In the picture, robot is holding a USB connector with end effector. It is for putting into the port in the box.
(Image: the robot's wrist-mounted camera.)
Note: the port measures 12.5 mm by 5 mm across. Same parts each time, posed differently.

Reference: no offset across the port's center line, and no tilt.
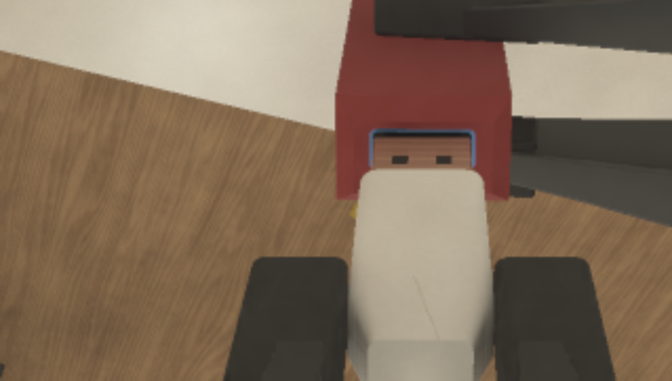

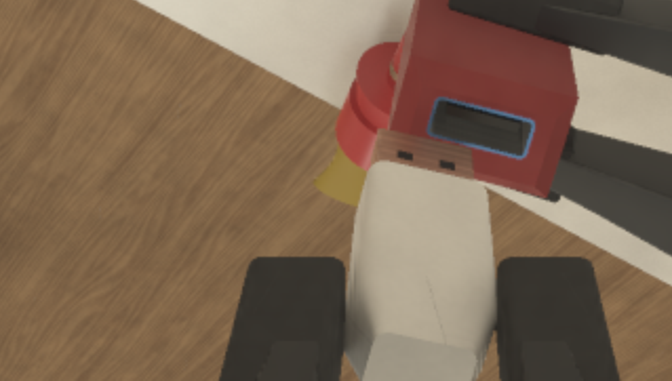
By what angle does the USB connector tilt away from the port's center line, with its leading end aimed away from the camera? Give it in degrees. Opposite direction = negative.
0
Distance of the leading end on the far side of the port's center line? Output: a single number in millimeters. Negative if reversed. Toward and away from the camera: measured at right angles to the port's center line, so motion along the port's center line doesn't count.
+2.2
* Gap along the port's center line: 3.6 mm

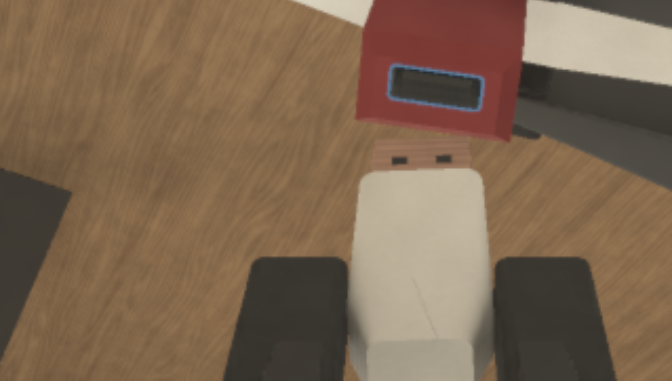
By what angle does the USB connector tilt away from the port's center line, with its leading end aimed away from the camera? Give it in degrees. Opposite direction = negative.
+6
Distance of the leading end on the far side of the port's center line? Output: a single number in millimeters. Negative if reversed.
0.0
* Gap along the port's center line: 15.7 mm

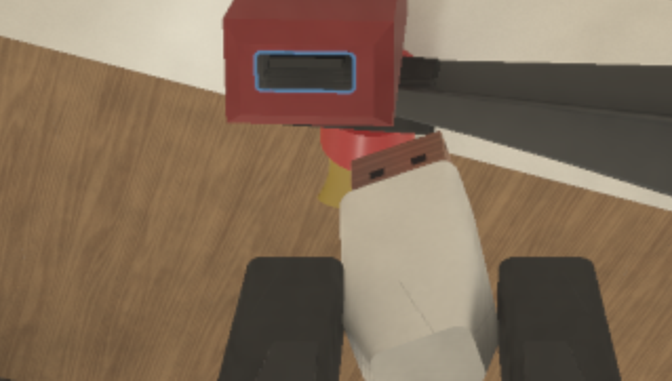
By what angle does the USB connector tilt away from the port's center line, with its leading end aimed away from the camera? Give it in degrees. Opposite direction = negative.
+1
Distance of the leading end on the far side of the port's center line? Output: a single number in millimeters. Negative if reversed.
+5.6
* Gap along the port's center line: 7.7 mm
